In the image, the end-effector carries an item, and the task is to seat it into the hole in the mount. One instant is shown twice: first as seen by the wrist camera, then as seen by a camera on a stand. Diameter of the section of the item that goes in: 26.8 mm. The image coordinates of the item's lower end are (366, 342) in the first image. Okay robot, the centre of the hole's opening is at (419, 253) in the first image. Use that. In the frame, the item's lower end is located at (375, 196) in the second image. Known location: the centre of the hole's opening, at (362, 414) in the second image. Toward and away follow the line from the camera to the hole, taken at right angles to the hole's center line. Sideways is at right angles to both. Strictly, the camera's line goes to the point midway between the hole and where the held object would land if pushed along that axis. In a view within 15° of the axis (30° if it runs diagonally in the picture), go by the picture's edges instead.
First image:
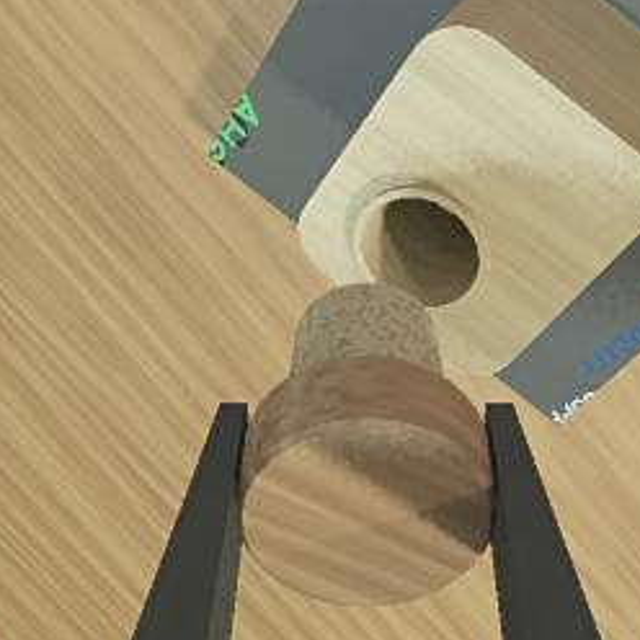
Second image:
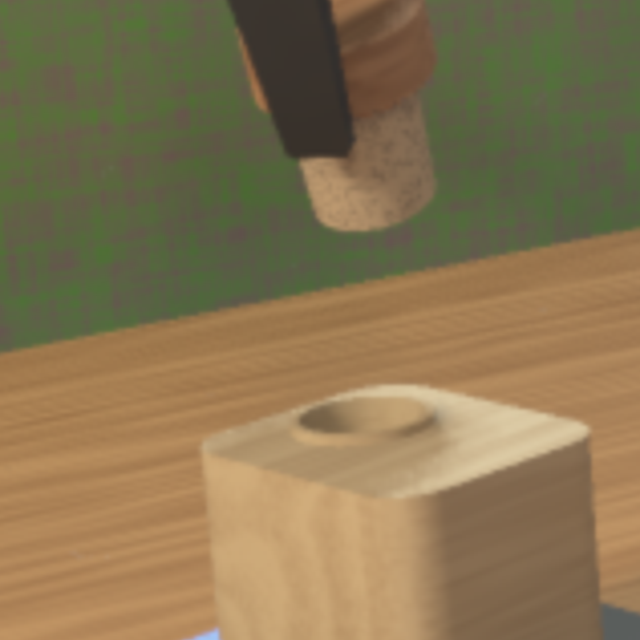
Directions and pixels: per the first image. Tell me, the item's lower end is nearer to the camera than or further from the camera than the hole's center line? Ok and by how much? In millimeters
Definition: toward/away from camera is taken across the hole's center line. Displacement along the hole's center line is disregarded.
10.1 mm nearer
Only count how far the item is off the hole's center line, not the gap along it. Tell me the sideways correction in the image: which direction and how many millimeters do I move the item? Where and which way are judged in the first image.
Left, 0.9 mm
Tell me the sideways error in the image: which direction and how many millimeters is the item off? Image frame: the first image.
Right, 0.9 mm
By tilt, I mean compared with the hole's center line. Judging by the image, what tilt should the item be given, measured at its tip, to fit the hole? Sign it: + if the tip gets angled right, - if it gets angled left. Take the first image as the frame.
18.6°
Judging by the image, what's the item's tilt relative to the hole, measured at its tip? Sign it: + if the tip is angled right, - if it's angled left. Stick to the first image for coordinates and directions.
-18.6°
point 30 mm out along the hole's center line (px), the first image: (372, 324)
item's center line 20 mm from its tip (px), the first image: (366, 414)
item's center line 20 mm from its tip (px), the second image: (355, 113)
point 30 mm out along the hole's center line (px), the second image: (350, 276)
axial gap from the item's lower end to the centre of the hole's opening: 48.1 mm
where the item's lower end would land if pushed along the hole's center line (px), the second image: (393, 422)
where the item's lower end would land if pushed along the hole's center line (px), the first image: (444, 222)
